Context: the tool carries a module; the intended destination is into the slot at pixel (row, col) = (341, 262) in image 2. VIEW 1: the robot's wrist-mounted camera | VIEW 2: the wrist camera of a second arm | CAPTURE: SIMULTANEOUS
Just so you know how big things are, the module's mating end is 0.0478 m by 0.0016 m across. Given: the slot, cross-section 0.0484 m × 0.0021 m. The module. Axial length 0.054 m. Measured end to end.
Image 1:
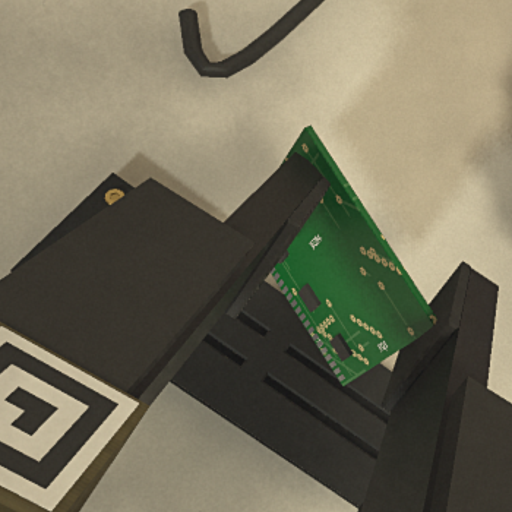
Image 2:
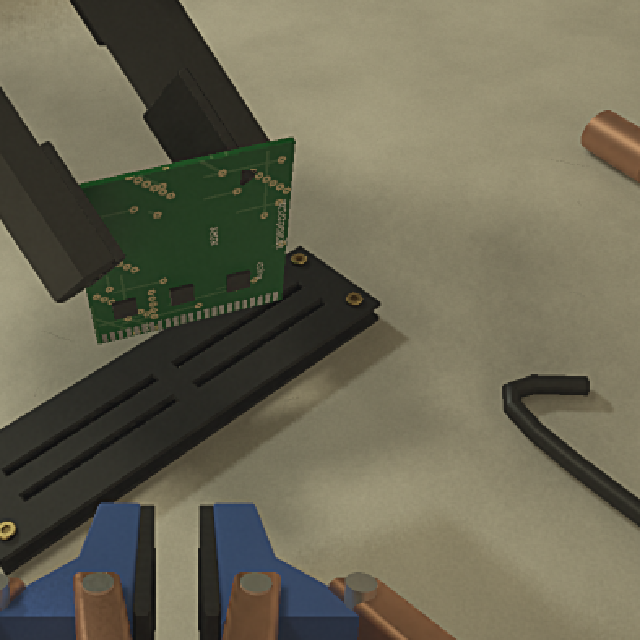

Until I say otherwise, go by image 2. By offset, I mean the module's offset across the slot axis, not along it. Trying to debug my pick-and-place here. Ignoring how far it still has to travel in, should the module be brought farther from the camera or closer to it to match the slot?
Farther
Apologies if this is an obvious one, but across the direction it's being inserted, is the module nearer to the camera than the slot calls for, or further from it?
nearer
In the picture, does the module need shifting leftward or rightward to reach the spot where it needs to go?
It needs shifting rightward.
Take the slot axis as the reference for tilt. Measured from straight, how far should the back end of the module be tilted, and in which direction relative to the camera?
8°, away from the camera
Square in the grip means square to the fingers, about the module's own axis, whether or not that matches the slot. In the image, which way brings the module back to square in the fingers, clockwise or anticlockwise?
anticlockwise
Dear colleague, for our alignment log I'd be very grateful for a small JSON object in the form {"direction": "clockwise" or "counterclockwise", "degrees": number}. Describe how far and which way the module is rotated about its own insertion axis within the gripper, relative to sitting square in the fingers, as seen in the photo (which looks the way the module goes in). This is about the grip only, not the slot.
{"direction": "clockwise", "degrees": 26}
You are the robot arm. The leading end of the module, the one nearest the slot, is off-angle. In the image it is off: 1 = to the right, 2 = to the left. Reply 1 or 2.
2
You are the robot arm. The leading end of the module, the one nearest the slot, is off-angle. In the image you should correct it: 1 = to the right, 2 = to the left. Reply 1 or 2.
1
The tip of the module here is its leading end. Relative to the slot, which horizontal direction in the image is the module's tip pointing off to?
Left
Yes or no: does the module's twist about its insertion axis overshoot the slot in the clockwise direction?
Yes
